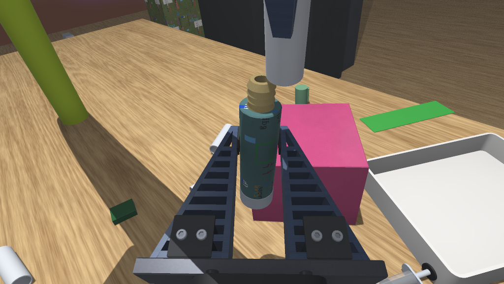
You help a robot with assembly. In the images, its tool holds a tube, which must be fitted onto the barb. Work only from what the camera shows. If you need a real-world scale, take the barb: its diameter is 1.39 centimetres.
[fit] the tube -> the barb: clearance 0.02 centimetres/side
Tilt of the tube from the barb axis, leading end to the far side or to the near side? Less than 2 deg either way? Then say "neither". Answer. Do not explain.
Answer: Far side
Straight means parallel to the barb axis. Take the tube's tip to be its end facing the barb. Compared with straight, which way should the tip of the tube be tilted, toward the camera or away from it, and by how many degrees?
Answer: Toward the camera, 11°
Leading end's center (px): [284, 74]
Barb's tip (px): [261, 79]
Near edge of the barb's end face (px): [261, 84]
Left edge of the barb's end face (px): [250, 78]
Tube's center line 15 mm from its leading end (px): [285, 44]
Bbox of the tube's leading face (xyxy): [266, 63, 303, 86]
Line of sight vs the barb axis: 63 deg
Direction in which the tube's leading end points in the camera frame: [0.07, 0.63, 0.77]
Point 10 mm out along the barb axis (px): [262, 58]
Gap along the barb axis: 3 mm
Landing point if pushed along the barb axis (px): [283, 81]
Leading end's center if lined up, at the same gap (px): [262, 72]
